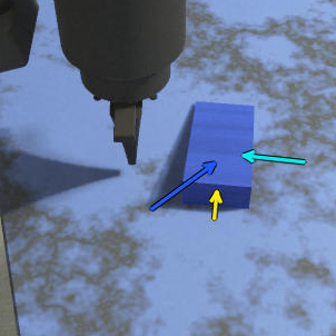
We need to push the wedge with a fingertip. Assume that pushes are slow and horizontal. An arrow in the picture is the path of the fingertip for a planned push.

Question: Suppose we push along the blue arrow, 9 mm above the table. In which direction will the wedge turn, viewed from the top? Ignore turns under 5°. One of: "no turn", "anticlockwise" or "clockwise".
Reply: anticlockwise
